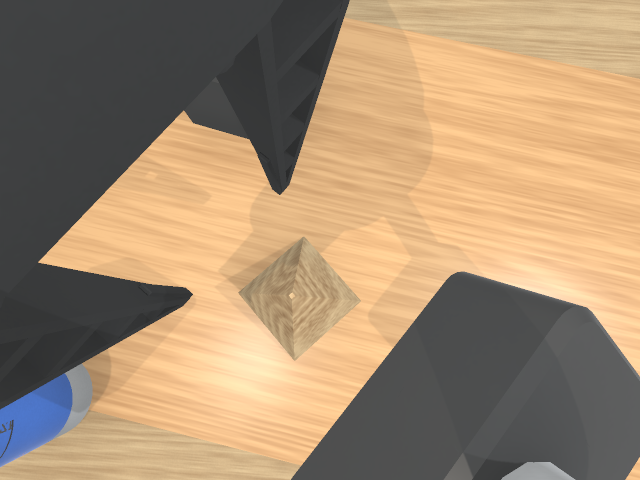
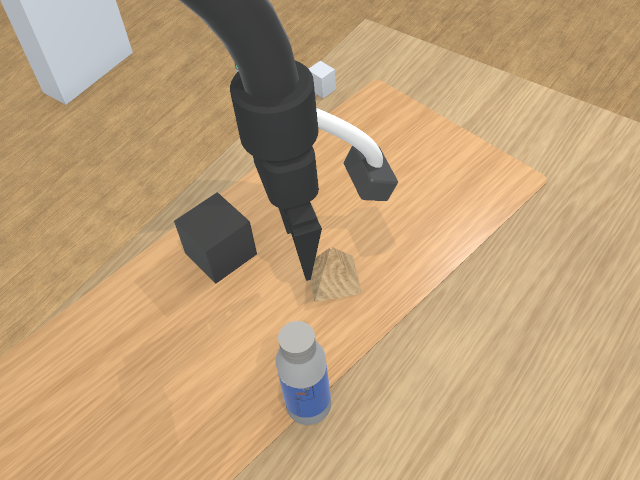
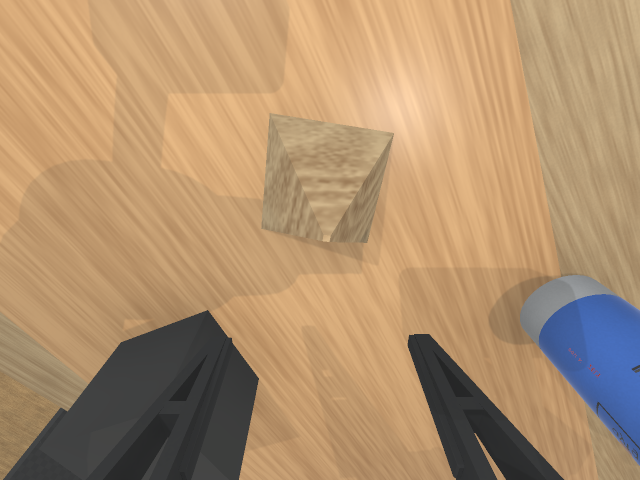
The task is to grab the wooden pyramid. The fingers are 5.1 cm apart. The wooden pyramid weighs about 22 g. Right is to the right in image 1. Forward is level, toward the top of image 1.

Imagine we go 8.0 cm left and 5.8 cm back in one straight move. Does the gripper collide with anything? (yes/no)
yes
